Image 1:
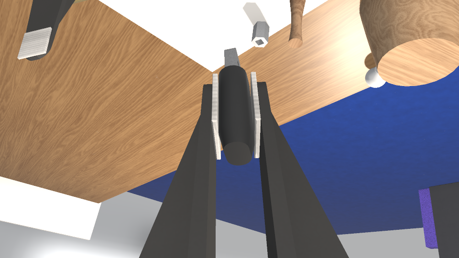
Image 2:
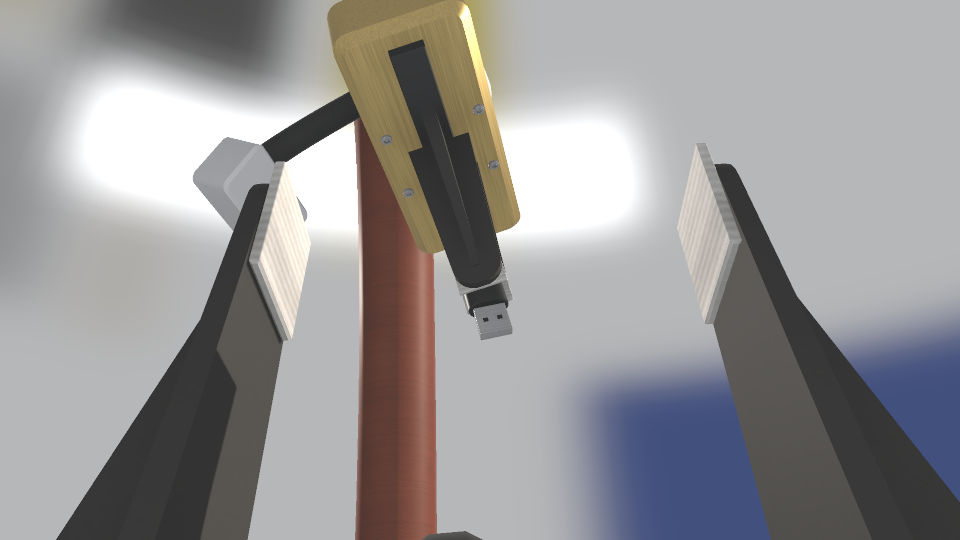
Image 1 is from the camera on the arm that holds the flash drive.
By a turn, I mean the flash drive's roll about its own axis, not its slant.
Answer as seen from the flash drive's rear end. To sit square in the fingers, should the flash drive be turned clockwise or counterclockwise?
Clockwise
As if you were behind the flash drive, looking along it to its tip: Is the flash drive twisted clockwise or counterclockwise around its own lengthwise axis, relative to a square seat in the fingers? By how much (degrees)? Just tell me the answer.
10 degrees counterclockwise
